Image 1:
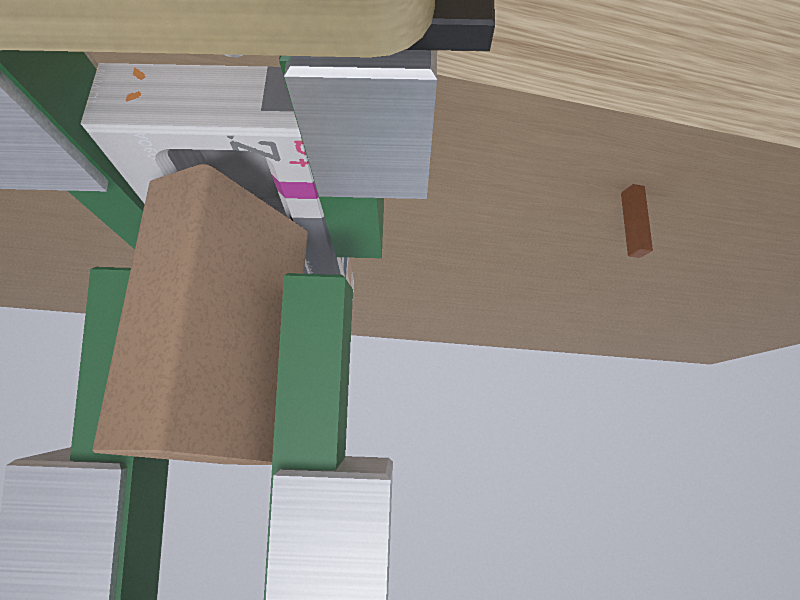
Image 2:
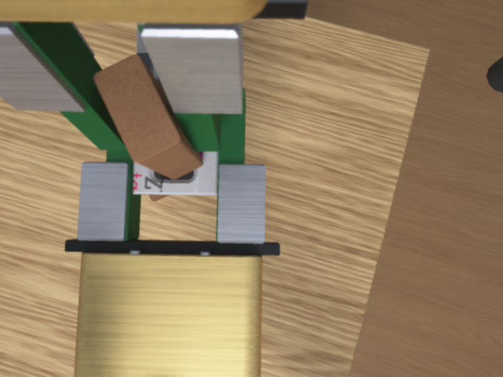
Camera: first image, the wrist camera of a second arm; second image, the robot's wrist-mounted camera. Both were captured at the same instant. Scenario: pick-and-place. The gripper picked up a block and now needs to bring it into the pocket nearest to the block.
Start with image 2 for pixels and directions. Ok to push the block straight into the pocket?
No. Tilt the block's back end 3 degrees toward the bottom of the picture, pivoting on its tip. Turn it 28 degrees clockwise, as seen from its back end. Then push it straight in.
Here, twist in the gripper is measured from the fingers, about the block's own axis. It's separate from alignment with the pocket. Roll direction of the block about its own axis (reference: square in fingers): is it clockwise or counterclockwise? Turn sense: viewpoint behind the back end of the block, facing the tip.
Counterclockwise
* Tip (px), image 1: (235, 208)
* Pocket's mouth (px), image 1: (236, 205)
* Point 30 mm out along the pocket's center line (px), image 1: (216, 325)
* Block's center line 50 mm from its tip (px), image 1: (202, 424)
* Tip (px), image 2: (173, 141)
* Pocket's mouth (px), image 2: (173, 142)
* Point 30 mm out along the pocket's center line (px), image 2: (157, 130)
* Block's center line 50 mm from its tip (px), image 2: (142, 113)
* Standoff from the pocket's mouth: 1.0 mm
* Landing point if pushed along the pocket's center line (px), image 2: (173, 142)
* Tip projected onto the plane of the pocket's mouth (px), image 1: (235, 205)
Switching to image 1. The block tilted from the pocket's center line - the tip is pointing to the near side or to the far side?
Near side
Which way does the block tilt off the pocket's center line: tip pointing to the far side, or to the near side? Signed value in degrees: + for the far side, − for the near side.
-3
